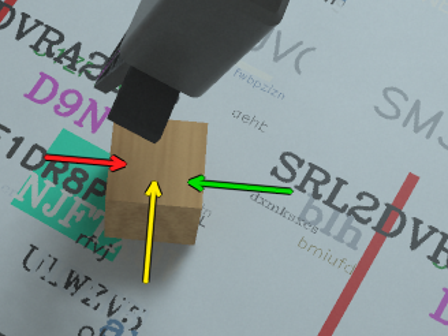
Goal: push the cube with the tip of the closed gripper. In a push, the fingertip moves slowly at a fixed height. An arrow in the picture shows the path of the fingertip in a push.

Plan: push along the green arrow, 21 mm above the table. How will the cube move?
It slides along with almost no turn.
